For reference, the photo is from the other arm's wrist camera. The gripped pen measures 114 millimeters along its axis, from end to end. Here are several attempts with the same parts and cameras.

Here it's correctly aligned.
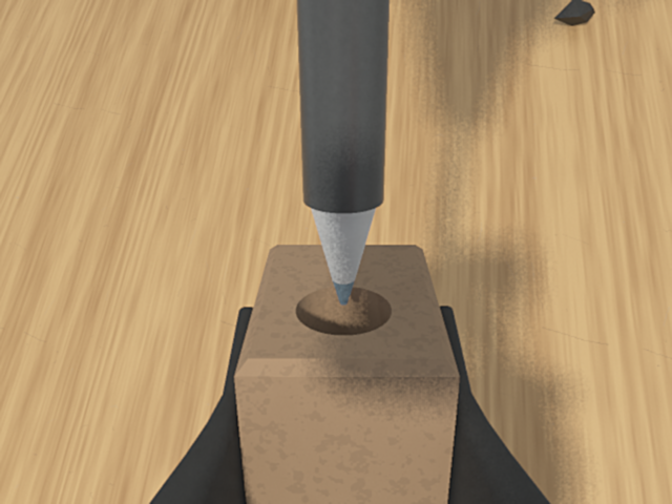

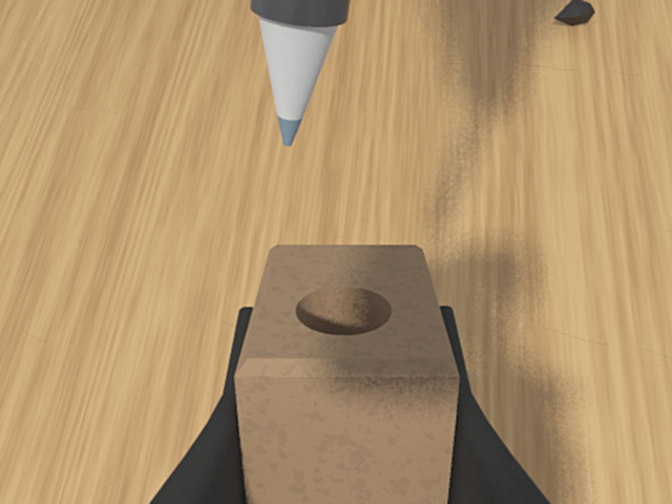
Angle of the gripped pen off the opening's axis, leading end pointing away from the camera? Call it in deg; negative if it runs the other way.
10.6
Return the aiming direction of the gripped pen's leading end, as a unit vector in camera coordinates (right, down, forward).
[-0.13, 0.81, 0.57]
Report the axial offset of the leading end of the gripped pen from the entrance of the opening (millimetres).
23.4

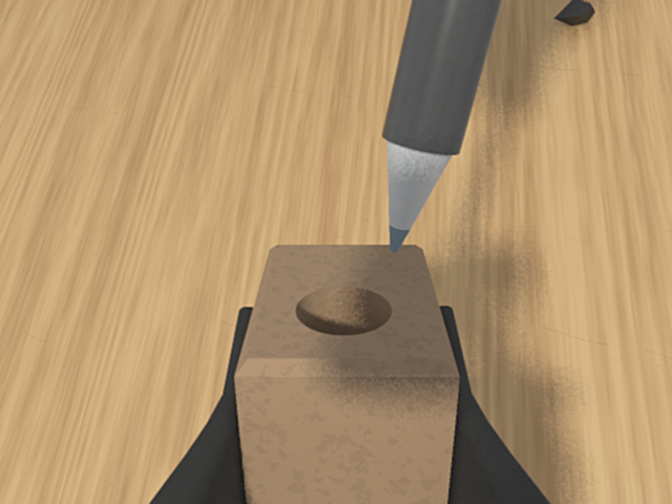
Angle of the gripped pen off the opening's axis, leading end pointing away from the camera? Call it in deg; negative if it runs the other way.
-3.5
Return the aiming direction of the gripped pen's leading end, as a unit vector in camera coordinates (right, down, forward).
[-0.19, 0.91, 0.37]
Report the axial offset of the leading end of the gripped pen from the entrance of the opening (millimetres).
7.3

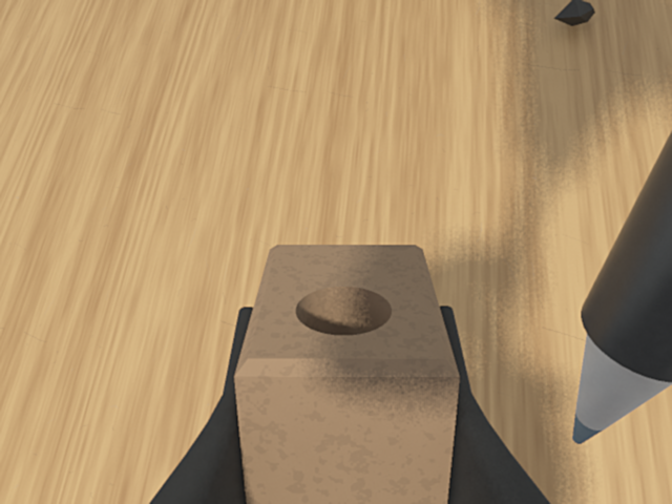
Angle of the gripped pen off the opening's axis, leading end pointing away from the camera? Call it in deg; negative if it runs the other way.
12.2
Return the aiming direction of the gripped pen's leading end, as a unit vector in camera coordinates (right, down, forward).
[-0.11, 0.78, 0.62]
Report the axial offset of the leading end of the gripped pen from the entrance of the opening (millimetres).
0.3

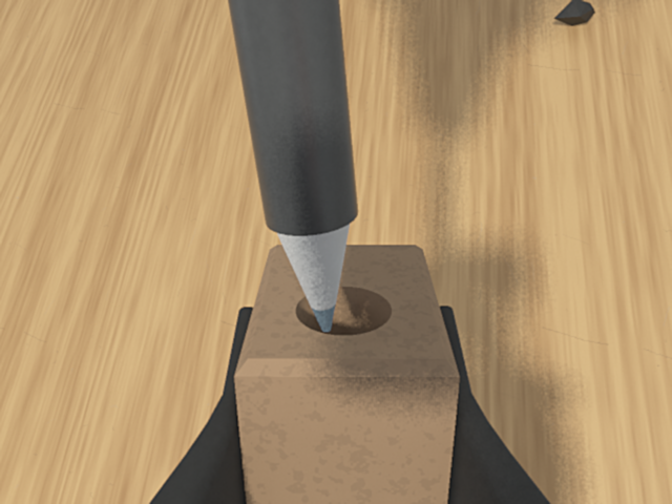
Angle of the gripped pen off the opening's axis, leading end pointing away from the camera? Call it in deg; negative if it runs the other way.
2.2
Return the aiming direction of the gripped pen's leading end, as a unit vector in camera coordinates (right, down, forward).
[0.10, 0.89, 0.45]
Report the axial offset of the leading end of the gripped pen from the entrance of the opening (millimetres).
2.7

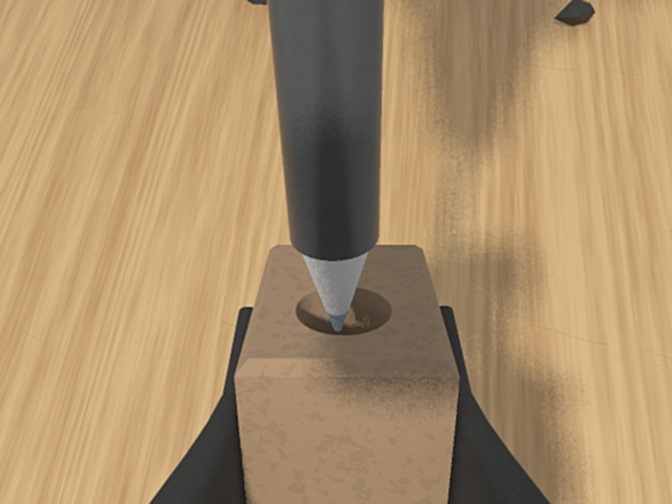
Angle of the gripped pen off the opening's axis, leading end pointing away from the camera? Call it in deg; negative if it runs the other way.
12.5
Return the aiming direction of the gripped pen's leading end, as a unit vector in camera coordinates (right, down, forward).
[0.03, 0.79, 0.61]
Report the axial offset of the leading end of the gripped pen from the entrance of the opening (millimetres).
0.3

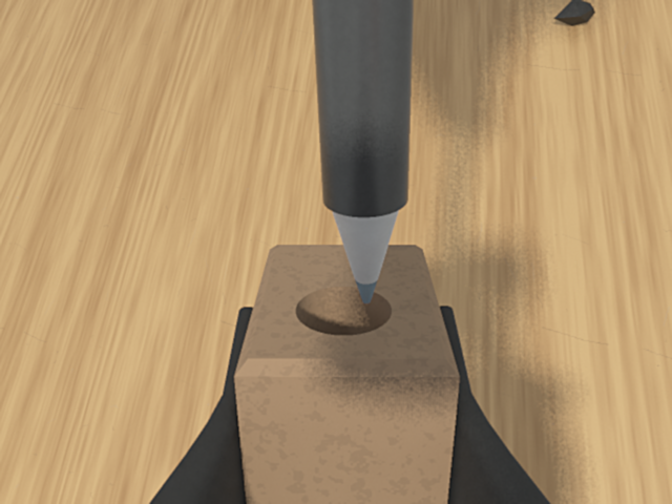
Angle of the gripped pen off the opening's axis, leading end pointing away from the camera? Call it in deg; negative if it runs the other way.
5.8
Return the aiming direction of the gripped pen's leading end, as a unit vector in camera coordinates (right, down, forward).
[0.04, 0.86, 0.51]
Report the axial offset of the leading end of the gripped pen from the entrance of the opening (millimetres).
2.4

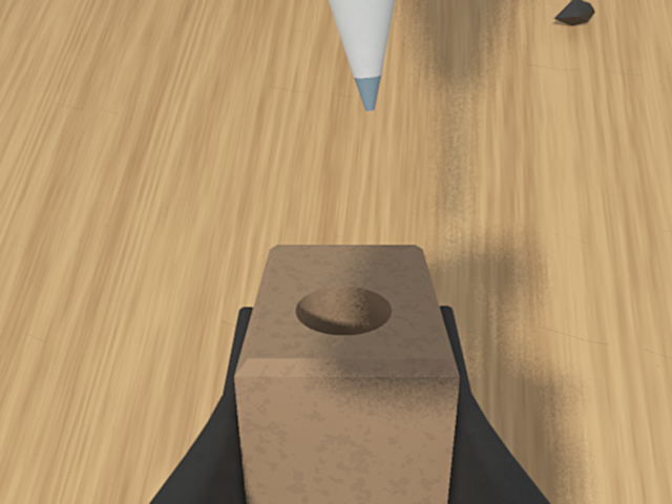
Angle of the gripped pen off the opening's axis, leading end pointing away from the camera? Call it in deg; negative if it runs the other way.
-0.9
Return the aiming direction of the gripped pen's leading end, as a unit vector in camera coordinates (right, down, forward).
[0.09, 0.91, 0.40]
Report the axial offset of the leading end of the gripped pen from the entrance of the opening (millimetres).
27.8
